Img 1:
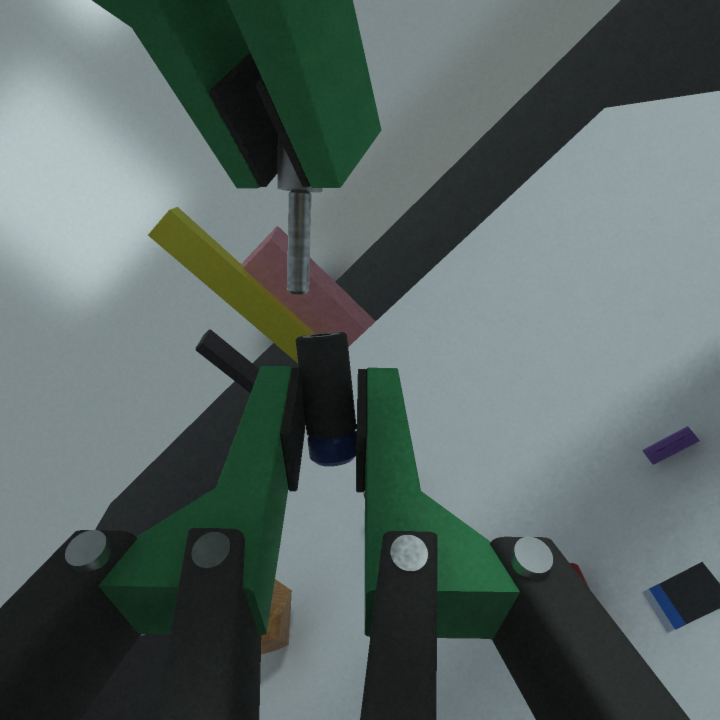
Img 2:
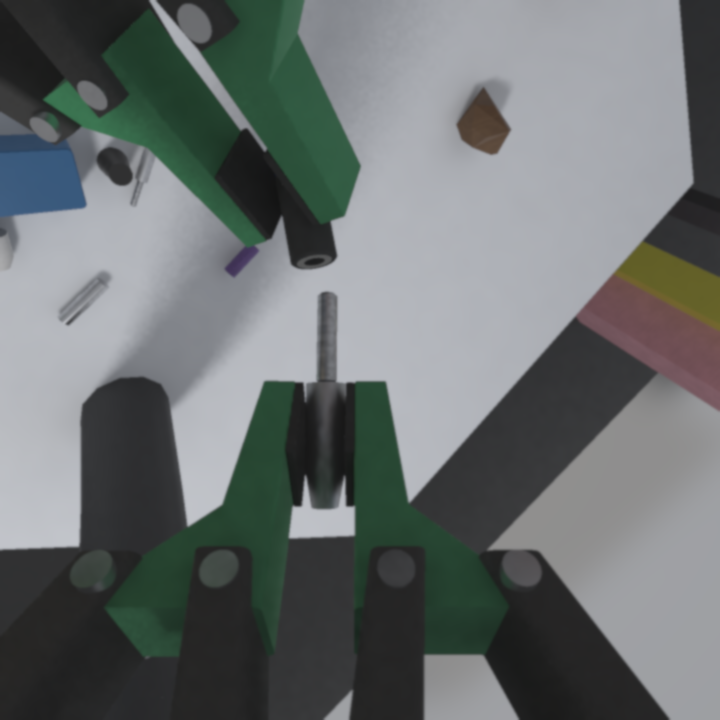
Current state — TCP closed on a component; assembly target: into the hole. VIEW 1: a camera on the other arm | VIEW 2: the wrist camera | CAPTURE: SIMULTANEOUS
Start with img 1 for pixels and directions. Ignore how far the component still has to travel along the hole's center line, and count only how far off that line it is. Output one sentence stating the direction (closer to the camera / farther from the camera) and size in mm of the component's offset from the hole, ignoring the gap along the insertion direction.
The component is 1.9 mm closer to the camera.

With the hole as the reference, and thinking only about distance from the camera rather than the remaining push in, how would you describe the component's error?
Closer to the camera than the target

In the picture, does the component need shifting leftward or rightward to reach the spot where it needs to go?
It needs shifting rightward.

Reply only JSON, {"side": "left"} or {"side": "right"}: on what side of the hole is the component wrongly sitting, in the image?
{"side": "left"}

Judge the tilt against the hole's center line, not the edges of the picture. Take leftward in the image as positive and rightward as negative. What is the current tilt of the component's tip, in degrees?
7.9°

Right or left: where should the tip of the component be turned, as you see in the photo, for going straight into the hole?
right

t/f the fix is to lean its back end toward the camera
false

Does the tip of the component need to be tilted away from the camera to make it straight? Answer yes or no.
no
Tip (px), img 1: (298, 293)
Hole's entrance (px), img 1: (321, 335)
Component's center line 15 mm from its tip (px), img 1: (299, 208)
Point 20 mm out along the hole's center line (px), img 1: (309, 228)
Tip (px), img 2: (327, 293)
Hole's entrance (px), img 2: (314, 261)
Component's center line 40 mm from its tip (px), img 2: (325, 501)
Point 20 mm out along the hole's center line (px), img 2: (331, 354)
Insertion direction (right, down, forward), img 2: [-0.19, -0.97, 0.12]
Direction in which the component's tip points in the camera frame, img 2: [0.00, -0.99, 0.14]
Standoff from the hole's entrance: 8.3 mm
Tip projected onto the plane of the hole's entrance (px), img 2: (320, 254)
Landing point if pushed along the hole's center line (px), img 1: (303, 337)
